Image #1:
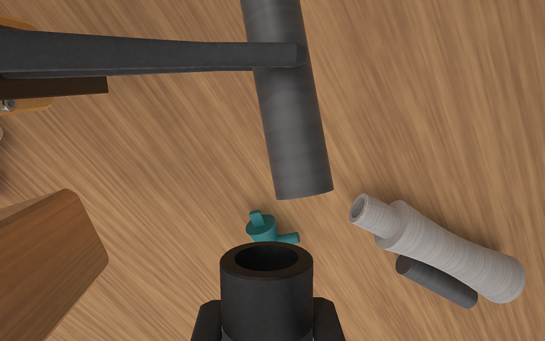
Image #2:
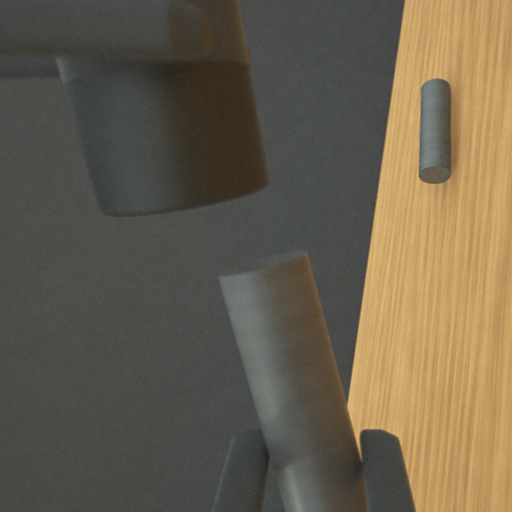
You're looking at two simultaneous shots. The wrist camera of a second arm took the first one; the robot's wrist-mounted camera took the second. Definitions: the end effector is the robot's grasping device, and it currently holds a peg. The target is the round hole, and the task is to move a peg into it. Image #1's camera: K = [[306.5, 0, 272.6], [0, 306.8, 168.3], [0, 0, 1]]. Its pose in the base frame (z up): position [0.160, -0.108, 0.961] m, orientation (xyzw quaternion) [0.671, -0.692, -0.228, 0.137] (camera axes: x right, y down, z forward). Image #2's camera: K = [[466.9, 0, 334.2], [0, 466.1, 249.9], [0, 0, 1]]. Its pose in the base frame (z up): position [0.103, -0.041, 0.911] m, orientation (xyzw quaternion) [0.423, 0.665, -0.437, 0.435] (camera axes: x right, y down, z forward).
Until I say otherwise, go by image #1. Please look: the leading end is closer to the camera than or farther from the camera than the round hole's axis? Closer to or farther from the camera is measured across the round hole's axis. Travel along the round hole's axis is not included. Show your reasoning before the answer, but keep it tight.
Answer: Image #1: leading end at x=304, y=193, round hole at x=266, y=256
Image #2: leading end at x=262, y=263, round hole at x=188, y=196
Let g be the gap along the axis, d the offset away from image #1's camera, and s the offset to the right in image #1
s ≈ 8.3 mm
In image #1 it looks 13.2 mm out along the axis: 0.92 g + 0.39 d - 0.03 s = 13.2
In image #2 it looks 7.9 mm across the axis (right is positive): 0.97 d + 0.23 s = 7.9
Solving: g = 12.0 mm, d = 6.2 mm
So: farther
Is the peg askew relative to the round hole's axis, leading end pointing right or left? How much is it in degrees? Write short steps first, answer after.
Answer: Leading end at x=304, y=193
30 mm back along its center line: x=280, y=59
If it were straight, that would be at x=304, y=52
The difference has a component of 24.1 px left
At about 4.66 px/mm, that's 24.1 / 4.66 = 5.2 mm
Its tail end leans asin(5.2 / 30) = 10° that way, so its leading end points right
So: 10° right
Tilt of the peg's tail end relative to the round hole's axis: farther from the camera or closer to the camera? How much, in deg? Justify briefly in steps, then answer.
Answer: If it were straight, the peg would be seen about 79° from end-on
It's seen about 84° from end-on
Its tail end leans 84 - 79 = 5° farther from the camera, so its leading end points closer to the camera
So: 5° farther
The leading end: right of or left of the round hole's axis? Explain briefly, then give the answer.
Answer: Leading end at x=304, y=193, round hole at x=266, y=256
Gap along the axis ≈ 11.9 mm
Pushed straight in, it lands at x=304, y=245
Its miss has a component of 38.3 px right
Scale that way ≈ 4.63 px/mm
Offset = 38.3 / 4.63 = 8.3 mm
So: right
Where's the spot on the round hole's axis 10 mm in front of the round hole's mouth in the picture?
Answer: x=265, y=209
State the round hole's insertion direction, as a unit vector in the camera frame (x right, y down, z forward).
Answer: [0.01, 0.99, 0.12]
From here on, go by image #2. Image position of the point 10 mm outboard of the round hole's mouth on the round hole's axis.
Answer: x=206, y=276
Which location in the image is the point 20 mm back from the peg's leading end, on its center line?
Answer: x=298, y=393
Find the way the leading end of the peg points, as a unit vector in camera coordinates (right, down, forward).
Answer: [-0.24, -0.96, -0.12]
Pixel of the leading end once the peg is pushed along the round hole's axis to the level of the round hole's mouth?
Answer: x=247, y=180
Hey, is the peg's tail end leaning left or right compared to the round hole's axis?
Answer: right
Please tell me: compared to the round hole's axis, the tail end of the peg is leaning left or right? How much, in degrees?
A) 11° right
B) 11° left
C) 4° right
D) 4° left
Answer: C
